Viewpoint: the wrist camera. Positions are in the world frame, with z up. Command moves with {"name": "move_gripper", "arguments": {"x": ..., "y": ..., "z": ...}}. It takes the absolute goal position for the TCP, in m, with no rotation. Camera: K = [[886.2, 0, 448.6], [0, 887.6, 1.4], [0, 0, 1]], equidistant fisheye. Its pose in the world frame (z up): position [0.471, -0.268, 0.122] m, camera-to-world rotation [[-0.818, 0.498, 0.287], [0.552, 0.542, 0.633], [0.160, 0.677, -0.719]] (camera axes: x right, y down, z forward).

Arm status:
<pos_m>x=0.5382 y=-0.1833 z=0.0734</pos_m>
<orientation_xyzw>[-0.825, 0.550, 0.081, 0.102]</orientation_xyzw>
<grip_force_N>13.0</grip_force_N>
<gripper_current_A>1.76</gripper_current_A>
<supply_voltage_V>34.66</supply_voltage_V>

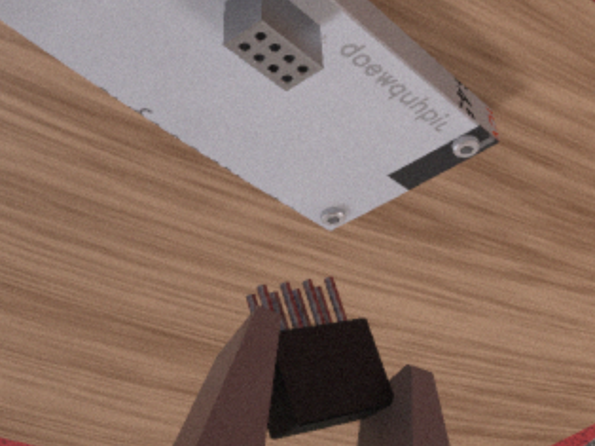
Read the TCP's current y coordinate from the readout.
-0.1833 m
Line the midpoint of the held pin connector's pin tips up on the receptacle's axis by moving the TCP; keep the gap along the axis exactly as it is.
{"name": "move_gripper", "arguments": {"x": 0.5389, "y": -0.1835, "z": 0.0734}}
